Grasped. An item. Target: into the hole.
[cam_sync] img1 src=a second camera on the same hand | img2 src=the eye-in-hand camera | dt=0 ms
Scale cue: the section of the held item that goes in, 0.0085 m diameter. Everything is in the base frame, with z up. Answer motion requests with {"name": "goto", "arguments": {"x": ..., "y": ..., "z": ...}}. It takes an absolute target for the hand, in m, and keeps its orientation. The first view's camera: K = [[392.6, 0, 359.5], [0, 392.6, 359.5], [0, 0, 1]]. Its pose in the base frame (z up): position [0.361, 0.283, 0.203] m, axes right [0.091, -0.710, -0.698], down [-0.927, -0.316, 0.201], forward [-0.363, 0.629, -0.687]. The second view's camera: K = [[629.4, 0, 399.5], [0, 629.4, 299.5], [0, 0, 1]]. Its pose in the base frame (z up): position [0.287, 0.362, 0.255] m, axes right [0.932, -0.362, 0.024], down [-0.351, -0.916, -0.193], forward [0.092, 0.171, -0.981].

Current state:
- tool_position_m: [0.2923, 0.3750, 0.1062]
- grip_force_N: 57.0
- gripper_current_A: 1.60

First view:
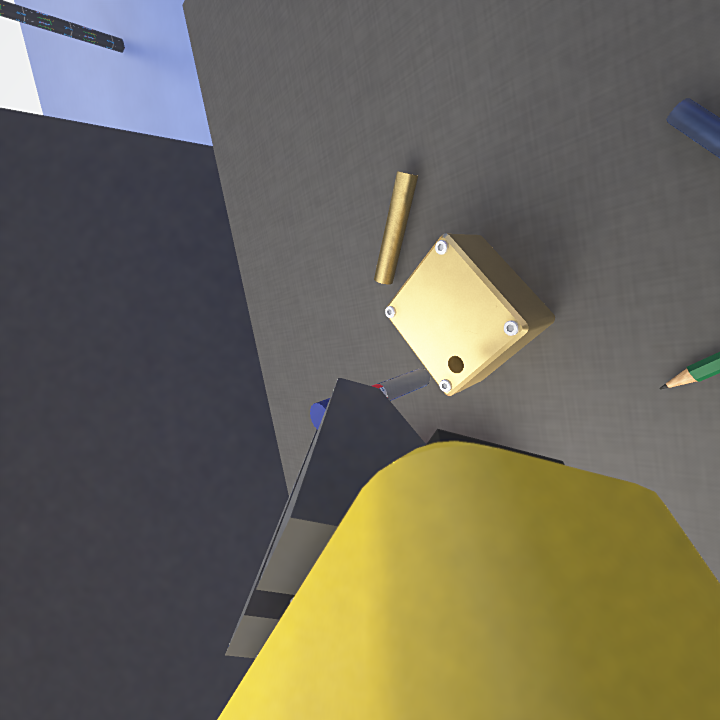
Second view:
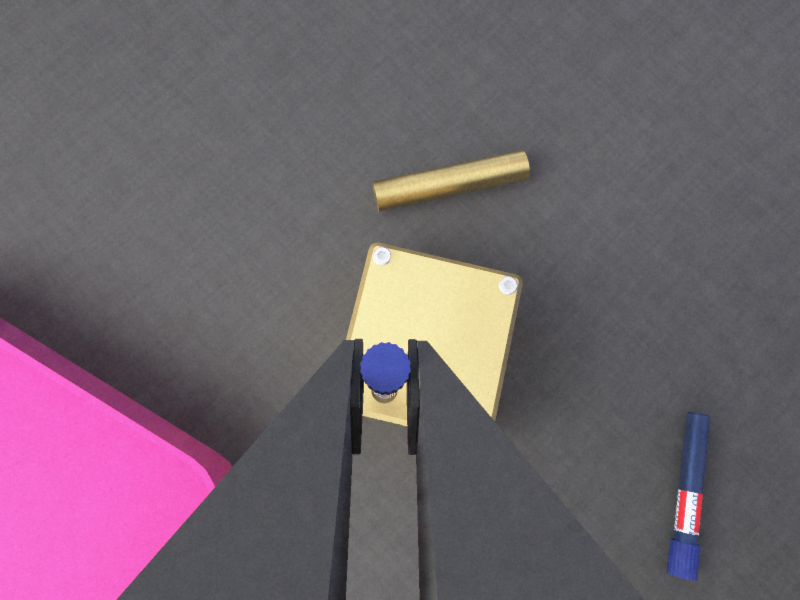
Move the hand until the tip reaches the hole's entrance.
{"name": "goto", "arguments": {"x": 0.2920, "y": 0.3750, "z": 0.0783}}

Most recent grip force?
57.0 N
